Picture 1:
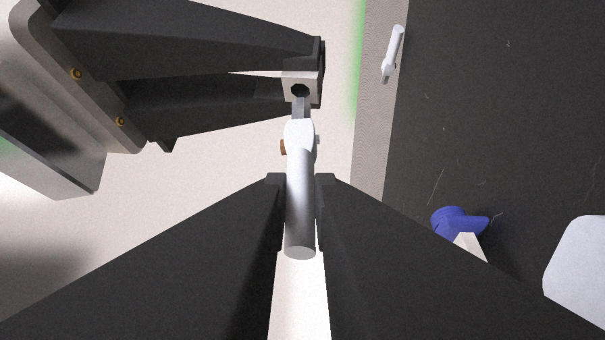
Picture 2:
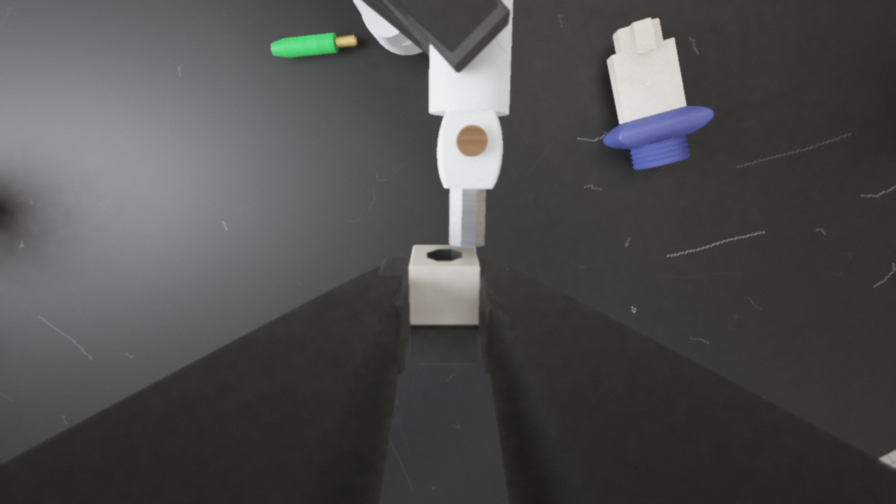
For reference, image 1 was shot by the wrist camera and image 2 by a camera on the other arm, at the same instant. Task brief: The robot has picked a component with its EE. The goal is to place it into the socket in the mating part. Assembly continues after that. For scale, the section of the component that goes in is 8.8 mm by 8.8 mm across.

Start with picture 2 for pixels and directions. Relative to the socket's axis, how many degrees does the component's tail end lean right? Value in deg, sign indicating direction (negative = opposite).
+1
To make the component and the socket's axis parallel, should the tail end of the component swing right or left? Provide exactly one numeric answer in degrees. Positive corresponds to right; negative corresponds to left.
-1
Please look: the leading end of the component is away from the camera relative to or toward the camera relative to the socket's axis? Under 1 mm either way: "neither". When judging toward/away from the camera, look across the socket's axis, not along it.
neither
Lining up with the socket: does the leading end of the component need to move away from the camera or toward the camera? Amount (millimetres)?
1 mm toward
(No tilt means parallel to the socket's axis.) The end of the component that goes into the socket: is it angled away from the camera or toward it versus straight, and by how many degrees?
Toward the camera, 10°
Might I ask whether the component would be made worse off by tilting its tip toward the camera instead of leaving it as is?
Yes
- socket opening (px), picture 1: (300, 90)
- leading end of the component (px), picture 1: (301, 103)
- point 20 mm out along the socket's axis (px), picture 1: (292, 123)
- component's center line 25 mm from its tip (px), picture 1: (300, 145)
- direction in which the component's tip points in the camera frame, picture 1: [0.01, -0.86, 0.51]
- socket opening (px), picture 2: (444, 255)
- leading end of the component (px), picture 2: (466, 244)
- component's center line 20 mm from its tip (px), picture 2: (468, 166)
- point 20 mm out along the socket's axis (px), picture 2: (444, 178)
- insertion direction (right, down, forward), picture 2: [0.00, 0.95, 0.31]
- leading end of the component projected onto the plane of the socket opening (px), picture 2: (466, 254)
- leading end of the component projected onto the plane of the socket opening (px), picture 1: (302, 99)
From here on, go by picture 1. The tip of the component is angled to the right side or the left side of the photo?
It is angled to the left side.
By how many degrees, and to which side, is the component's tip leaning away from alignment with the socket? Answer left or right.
10 degrees, left
